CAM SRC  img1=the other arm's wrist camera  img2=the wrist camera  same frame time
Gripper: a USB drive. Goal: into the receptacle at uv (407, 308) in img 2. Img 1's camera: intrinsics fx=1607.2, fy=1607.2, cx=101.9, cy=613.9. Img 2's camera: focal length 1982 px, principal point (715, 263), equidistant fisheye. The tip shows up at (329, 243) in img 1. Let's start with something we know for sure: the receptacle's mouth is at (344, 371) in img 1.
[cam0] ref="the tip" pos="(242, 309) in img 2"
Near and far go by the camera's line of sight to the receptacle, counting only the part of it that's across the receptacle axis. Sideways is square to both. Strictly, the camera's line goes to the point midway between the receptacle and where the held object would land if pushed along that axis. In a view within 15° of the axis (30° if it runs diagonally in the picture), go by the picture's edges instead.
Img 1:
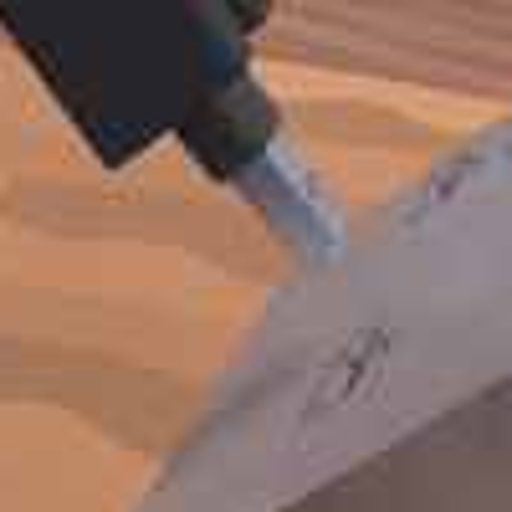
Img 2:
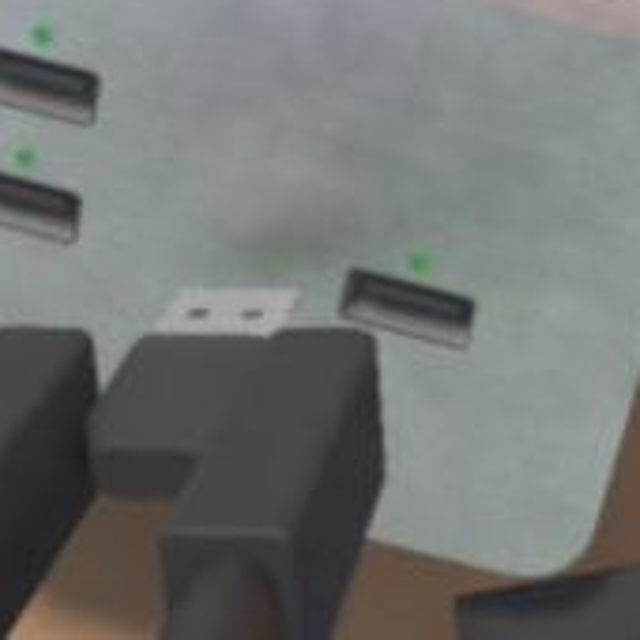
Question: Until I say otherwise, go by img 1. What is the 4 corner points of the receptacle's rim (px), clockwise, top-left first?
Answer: (340, 352), (381, 325), (347, 392), (304, 419)
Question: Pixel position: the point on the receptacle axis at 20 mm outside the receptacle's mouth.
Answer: (203, 206)
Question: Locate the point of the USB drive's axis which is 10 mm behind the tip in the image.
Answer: (264, 165)
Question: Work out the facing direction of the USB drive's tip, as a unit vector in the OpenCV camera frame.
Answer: [0.67, 0.70, 0.25]
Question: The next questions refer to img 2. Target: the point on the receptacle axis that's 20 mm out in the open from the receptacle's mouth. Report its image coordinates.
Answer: (371, 403)
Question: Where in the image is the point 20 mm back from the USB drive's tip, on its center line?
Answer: (189, 407)
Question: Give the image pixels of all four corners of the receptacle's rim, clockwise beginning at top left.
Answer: (351, 269), (474, 301), (462, 346), (341, 314)
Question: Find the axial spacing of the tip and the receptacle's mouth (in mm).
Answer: 7.5
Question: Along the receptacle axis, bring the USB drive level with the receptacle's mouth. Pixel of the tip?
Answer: (259, 276)
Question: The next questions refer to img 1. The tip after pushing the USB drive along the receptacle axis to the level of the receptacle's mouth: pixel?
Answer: (376, 300)
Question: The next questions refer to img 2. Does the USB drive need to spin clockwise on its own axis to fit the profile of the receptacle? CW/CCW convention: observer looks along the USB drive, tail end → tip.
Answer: yes
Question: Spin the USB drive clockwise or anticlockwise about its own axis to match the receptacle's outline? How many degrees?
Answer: 16° clockwise
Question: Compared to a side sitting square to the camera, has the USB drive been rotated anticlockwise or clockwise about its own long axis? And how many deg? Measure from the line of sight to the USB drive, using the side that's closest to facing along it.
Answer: 31° anticlockwise
